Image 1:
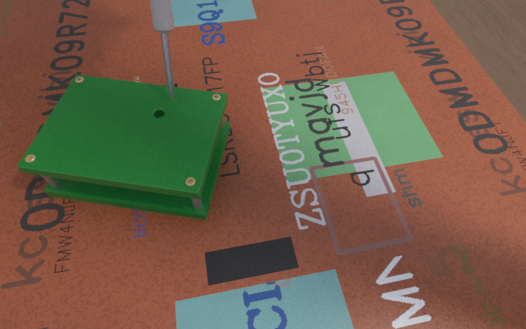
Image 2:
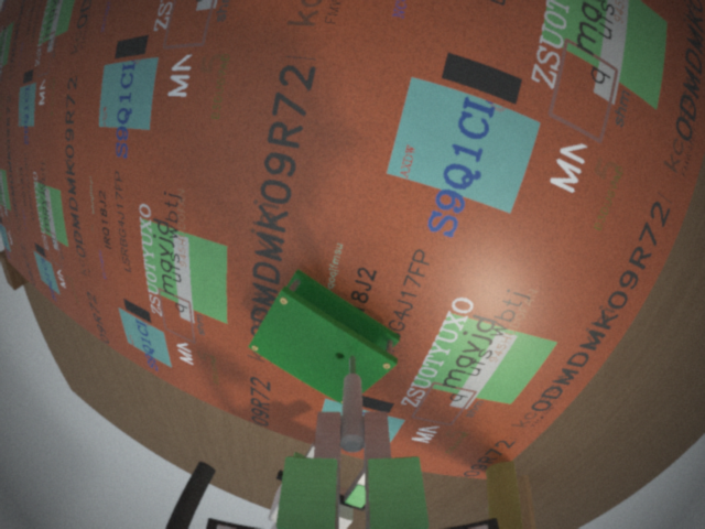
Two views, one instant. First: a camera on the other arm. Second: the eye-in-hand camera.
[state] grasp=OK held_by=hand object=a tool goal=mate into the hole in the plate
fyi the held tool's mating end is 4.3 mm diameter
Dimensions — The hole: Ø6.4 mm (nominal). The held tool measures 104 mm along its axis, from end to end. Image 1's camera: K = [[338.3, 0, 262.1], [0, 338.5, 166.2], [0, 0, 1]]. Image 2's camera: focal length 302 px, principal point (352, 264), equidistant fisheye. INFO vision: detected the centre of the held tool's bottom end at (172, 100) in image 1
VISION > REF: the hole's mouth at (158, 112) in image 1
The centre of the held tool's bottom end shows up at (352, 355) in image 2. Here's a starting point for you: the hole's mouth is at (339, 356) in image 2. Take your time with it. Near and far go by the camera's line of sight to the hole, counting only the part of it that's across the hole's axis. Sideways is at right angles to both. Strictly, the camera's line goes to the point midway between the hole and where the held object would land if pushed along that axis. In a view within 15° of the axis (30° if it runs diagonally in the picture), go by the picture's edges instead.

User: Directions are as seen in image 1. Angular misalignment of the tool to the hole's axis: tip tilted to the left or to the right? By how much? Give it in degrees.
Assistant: 9 deg left

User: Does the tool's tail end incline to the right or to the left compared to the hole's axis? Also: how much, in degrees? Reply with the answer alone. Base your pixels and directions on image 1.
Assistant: 9 deg right

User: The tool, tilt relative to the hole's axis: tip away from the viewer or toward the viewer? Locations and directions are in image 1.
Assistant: Toward

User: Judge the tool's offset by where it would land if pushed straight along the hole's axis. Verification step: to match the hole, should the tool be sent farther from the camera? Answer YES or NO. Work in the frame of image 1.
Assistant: NO

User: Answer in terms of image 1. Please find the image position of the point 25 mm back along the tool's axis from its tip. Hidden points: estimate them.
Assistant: (167, 58)

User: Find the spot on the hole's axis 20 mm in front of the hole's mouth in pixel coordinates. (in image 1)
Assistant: (150, 88)

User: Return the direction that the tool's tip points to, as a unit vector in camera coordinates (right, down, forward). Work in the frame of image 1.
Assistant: [-0.04, 0.82, 0.57]

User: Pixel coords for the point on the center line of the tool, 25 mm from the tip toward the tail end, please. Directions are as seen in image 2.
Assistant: (352, 369)

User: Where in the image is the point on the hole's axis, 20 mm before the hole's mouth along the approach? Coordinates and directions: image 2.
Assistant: (333, 375)

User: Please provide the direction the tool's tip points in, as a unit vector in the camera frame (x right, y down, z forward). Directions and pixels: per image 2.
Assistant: [0.00, -0.09, 1.00]

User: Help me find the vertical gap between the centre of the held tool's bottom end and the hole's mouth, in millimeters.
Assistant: 1.7

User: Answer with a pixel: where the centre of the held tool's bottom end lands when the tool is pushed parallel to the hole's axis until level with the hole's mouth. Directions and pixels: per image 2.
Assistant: (352, 353)

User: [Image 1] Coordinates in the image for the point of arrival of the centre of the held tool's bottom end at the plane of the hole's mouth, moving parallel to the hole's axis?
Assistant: (172, 101)

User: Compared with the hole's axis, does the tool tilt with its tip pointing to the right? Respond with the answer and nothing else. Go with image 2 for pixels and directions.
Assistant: No

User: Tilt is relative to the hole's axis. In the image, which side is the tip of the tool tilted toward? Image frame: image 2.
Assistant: Left
